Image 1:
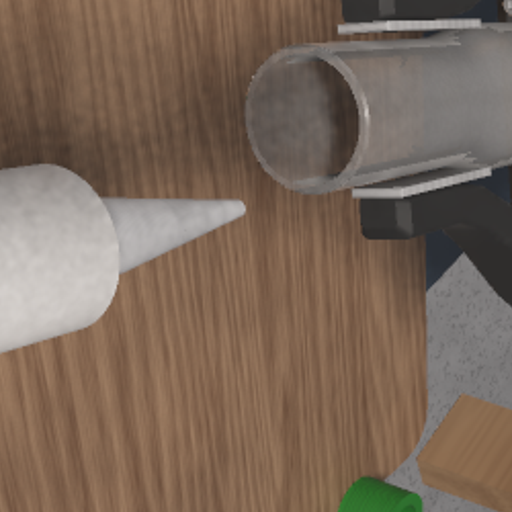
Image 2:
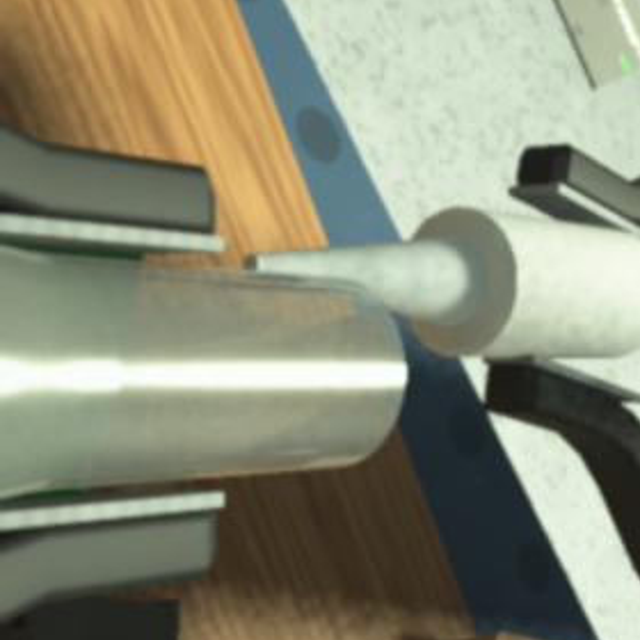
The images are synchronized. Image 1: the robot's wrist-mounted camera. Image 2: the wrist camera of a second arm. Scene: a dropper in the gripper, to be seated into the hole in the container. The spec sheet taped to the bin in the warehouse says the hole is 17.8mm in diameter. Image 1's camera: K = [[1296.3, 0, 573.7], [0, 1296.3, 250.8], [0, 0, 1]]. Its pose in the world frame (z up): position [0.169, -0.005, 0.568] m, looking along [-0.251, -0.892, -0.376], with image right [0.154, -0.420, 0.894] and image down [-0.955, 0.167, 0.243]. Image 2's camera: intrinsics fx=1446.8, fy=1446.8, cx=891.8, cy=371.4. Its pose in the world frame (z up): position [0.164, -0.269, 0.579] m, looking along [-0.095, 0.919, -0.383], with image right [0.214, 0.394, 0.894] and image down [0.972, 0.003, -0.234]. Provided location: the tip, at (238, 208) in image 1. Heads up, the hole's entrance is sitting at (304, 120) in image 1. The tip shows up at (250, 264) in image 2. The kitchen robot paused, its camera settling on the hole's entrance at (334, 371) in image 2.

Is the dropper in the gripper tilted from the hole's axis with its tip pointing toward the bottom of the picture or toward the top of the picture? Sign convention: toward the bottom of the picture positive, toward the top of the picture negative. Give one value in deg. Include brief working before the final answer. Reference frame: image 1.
Tip at (238, 208)
30 mm back along its center line: (78, 243)
If it were straight, that would be at (78, 243)
The difference has a component of 0.0 px toward the top of the picture
At about 8.36 px/mm, that's 0.0 / 8.36 = 0.0 mm
Its tail end leans asin(0.0 / 30) = 0° that way
Answer: 0
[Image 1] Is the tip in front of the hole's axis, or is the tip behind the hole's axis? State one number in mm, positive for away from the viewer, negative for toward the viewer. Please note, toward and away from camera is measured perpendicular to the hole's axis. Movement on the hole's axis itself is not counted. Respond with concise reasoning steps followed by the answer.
Image 1: tip at (238, 208), hole at (304, 120)
Image 2: tip at (250, 264), hole at (334, 371)
Let g be the gap along the axis, d the offset away from image 1's camera, and s the offset downward in image 1
s ≈ 10.3 mm
In image 1 it looks 10.8 mm out along the axis: 0.59 g + 0.81 d - 0.04 s = 10.8
In image 2 it looks -8.7 mm out along the axis: 0.71 g - 0.7 d + 0.09 s = -8.7
Solving: g = 0.1 mm, d = 13.8 mm
Answer: 13.8
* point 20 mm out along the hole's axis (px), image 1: (205, 133)
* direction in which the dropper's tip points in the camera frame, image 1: [0.41, -0.17, 0.90]
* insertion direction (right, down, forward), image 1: [0.41, -0.17, 0.90]
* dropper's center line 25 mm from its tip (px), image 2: (410, 277)
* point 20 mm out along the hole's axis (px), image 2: (460, 371)
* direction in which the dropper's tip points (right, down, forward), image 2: [-0.41, 0.00, -0.91]
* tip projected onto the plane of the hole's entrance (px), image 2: (249, 264)
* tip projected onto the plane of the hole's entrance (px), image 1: (239, 208)
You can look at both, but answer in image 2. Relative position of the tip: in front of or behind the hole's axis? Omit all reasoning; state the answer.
behind
